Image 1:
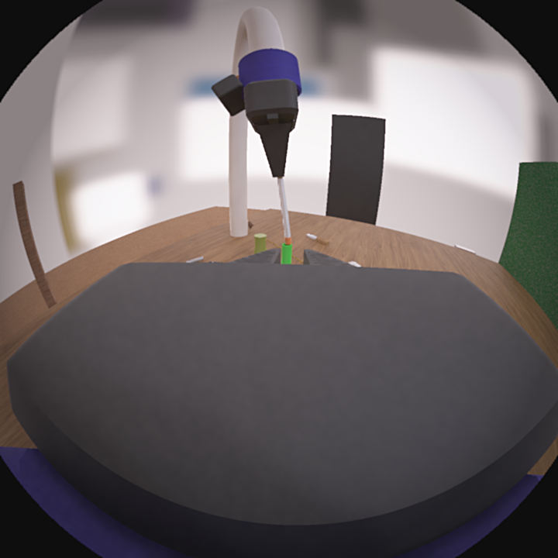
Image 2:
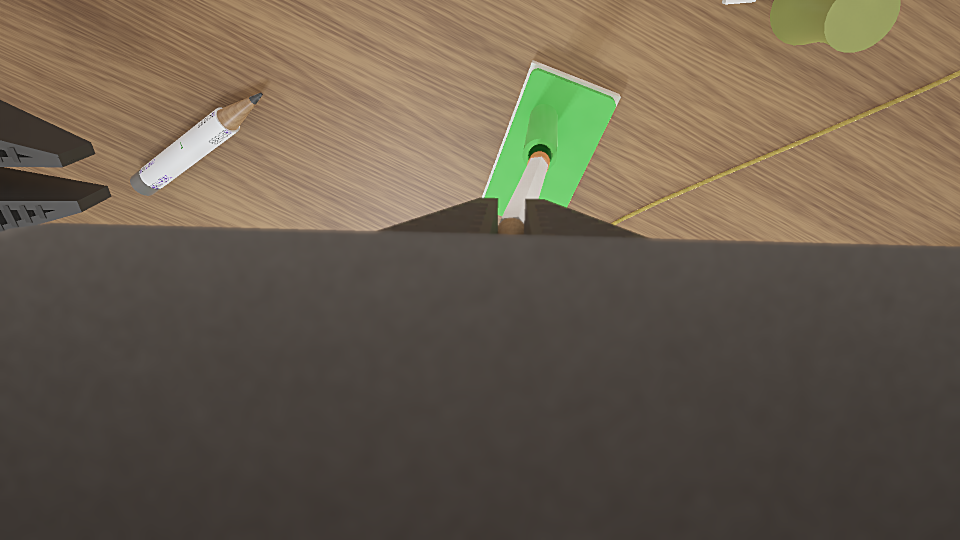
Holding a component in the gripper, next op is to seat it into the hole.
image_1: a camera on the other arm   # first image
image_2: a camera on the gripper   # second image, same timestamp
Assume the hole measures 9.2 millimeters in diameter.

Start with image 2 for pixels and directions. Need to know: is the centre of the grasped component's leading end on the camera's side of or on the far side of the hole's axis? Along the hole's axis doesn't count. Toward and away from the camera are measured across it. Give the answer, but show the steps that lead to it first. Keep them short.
Image 2: leading end at (539, 161), hole at (539, 155)
Image 1: leading end at (288, 244), hole at (287, 244)
Let g be the gap along the axis, d the offset away from image 2's camera, and s the offset to the right in image 2
s ≈ 0.1 mm
In image 2 it looks 2.2 mm out along the axis: 0.33 g + 0.94 d = 2.2
In image 1 it looks 0.7 mm out along the axis: 0.94 g + 0.34 s = 0.7
Solving: g = 0.7 mm, d = 2.1 mm
=> far side
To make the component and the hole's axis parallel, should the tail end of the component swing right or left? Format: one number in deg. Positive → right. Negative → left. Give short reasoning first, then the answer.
Leading end at (539, 161)
50 mm back along its center line: (527, 192)
If it were straight, that would be at (534, 217)
The difference has a component of 9.0 px left
At about 3.25 px/mm, that's 9.0 / 3.25 = 2.8 mm
Its tail end leans asin(2.8 / 50) = 3° that way, so its leading end points right
=> +3
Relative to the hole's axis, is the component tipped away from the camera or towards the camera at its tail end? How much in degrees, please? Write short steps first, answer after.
Leading end at (539, 161)
50 mm back along its center line: (527, 192)
If it were straight, that would be at (534, 217)
The difference has a component of 23.2 px towards the camera
At about 2.96 px/mm, that's 23.2 / 2.96 = 7.8 mm
Its tail end leans asin(7.8 / 50) = 9° that way, so its leading end points away from the camera
=> towards, 9 degrees
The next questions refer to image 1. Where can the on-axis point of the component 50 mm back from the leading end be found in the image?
(284, 207)
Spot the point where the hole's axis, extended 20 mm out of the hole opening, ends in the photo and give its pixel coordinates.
(287, 230)
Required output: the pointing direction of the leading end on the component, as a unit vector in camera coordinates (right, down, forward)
[0.13, 0.84, 0.53]
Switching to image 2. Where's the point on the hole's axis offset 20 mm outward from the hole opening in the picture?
(537, 174)
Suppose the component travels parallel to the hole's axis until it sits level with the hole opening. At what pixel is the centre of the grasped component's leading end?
(539, 160)
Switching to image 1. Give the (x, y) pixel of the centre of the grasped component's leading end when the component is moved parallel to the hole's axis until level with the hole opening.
(288, 244)
